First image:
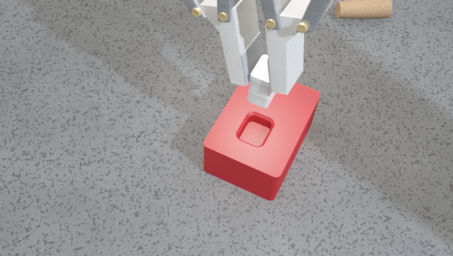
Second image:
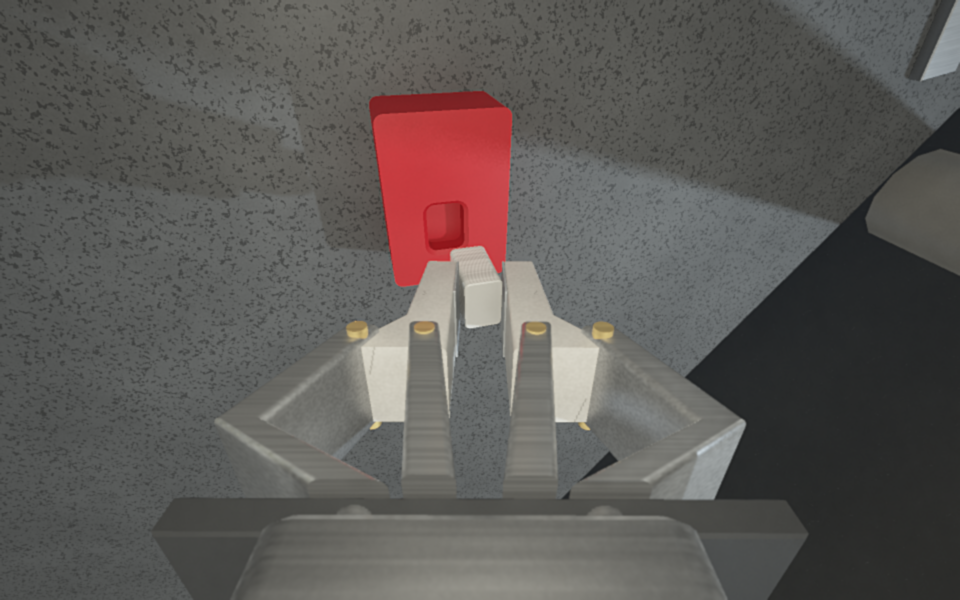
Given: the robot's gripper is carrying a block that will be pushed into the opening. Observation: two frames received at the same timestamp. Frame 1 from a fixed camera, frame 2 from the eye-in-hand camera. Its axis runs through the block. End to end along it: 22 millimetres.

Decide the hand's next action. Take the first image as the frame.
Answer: It's lined up and straight, so push it straight in.
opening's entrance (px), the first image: (255, 128)
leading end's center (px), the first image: (262, 94)
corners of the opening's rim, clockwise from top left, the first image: (251, 111), (273, 121), (260, 146), (236, 136)
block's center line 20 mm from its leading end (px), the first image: (266, 71)
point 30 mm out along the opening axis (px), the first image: (259, 99)
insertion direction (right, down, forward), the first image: [-0.04, 0.56, 0.83]
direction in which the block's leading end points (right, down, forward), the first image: [-0.04, 0.56, 0.83]
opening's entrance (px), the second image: (446, 229)
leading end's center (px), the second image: (467, 268)
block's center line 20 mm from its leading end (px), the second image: (482, 301)
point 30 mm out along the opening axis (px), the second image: (462, 265)
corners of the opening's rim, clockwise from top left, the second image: (426, 207), (464, 203), (465, 248), (429, 253)
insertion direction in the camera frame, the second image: [-0.26, -0.58, 0.77]
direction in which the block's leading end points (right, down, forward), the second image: [-0.26, -0.58, 0.77]
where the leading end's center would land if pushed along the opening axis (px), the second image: (448, 226)
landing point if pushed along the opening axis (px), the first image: (257, 128)
